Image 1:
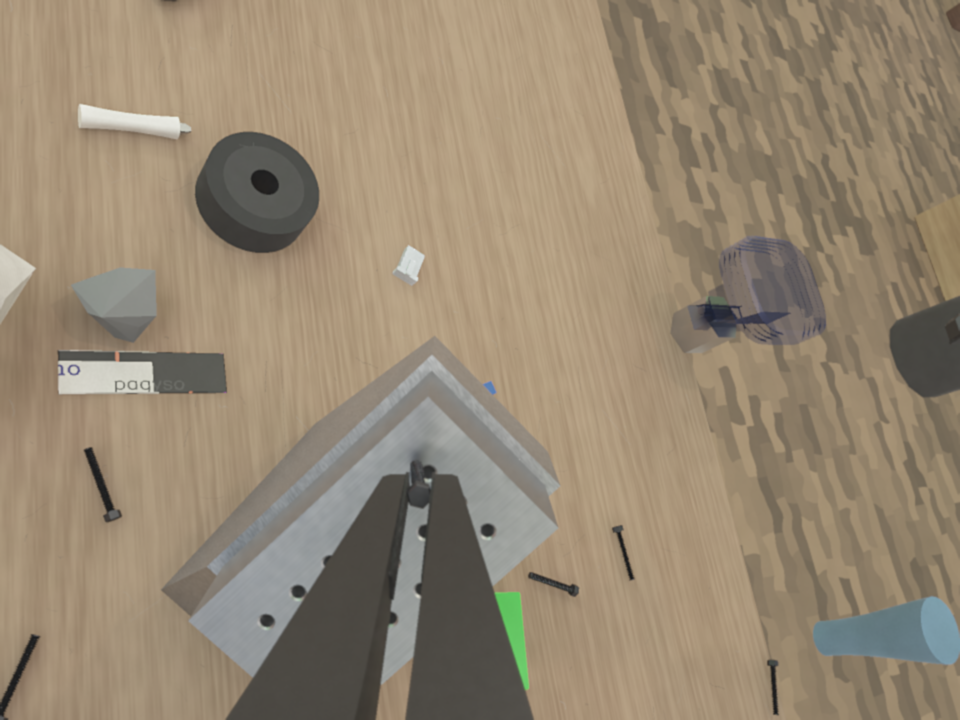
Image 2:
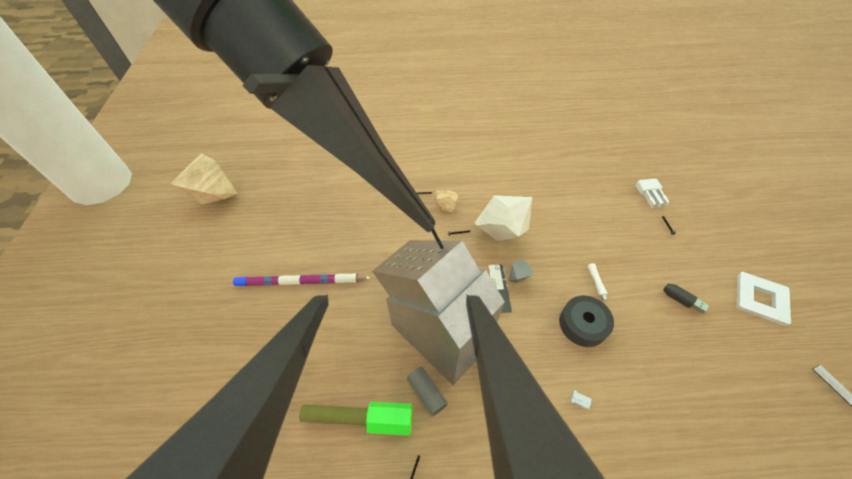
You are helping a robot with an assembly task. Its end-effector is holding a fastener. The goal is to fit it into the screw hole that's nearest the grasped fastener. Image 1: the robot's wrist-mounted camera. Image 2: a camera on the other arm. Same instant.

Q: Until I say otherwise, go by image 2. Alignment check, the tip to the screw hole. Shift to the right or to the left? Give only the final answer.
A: left
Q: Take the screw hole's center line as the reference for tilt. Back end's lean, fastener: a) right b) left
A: a
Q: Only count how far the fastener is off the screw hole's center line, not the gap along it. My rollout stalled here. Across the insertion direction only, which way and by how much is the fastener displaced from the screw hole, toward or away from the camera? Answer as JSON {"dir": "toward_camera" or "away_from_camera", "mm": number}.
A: {"dir": "away_from_camera", "mm": 2}
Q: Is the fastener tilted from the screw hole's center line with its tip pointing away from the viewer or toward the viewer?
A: away
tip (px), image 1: [416, 465]
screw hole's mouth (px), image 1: [428, 473]
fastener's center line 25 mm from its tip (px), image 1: [419, 496]
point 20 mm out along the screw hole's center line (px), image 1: [425, 505]
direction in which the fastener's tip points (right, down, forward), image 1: [-0.11, -0.12, 0.99]
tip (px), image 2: [442, 248]
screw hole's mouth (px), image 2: [439, 251]
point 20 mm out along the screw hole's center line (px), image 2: [425, 228]
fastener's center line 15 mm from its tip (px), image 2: [433, 231]
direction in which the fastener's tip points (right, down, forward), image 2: [0.44, 0.81, 0.39]
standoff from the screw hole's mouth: 0 mm
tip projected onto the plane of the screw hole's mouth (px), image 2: [442, 248]
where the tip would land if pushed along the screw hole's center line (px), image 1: [416, 465]
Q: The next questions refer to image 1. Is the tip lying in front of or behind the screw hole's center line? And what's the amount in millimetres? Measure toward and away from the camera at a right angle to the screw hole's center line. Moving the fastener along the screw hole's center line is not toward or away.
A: in front, 2 mm
